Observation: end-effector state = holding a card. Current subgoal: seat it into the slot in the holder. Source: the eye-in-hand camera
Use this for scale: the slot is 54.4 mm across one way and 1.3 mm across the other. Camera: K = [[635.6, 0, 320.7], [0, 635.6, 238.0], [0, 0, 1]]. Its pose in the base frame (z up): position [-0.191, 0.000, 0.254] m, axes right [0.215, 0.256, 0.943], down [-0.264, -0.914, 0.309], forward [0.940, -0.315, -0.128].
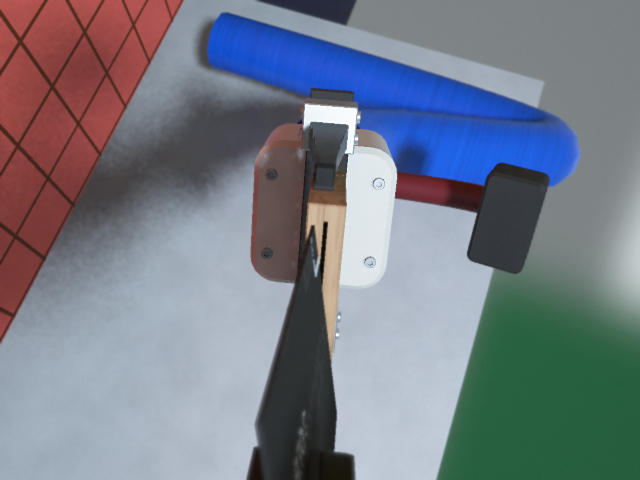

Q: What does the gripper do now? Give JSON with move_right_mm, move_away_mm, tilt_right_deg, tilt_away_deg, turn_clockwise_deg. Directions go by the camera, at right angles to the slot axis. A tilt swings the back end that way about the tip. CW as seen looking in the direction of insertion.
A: {"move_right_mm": -2.0, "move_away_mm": 2.4, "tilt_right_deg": 2, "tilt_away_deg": 1, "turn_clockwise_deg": 11}

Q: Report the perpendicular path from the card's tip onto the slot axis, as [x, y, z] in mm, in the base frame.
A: [-0.3, -2.7, -1.5]

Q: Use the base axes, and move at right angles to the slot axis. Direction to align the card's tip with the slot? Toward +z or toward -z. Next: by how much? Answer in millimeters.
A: -z, 1 mm

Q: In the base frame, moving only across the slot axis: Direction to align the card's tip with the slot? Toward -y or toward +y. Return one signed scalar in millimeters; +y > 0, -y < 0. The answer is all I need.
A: -3

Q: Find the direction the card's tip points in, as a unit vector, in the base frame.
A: [0.99, -0.01, -0.15]

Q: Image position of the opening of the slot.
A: (317, 314)

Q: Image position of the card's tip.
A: (324, 323)

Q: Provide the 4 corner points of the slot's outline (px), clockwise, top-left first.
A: (323, 224), (327, 225), (312, 396), (308, 396)

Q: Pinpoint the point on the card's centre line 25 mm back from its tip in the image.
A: (318, 371)

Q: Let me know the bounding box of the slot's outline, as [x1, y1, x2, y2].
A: [308, 224, 327, 396]

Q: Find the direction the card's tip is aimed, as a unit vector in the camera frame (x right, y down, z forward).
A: [0.06, -0.30, 0.95]

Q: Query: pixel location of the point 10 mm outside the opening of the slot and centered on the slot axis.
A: (316, 331)

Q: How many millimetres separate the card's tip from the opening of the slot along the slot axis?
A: 10 mm

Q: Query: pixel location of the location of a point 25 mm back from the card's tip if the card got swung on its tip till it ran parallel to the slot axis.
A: (322, 373)

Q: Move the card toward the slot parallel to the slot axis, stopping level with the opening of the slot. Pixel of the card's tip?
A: (325, 307)

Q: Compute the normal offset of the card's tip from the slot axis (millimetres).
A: 3 mm
